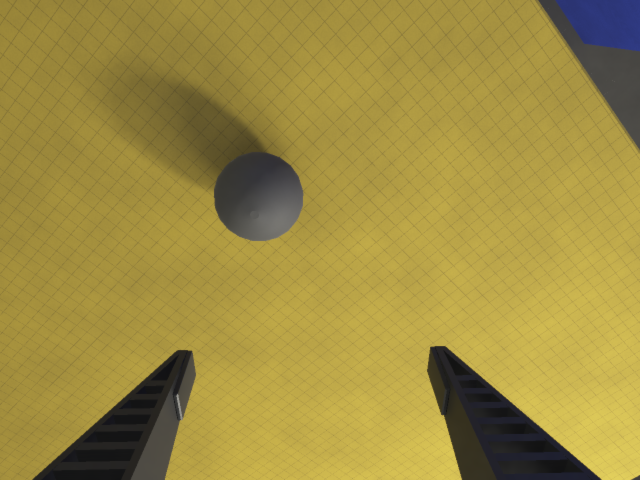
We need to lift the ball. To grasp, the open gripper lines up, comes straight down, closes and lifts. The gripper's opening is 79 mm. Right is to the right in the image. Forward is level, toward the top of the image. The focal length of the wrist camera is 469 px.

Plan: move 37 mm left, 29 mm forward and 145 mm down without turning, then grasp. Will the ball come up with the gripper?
No
